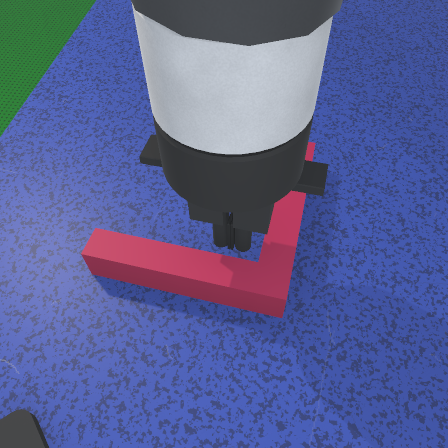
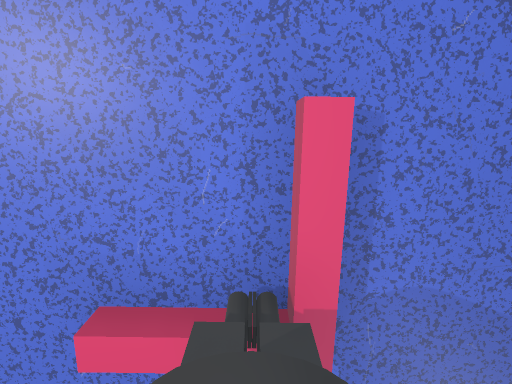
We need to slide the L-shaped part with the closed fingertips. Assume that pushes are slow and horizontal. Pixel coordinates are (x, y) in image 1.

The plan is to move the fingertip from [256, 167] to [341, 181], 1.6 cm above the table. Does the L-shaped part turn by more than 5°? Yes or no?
Yes
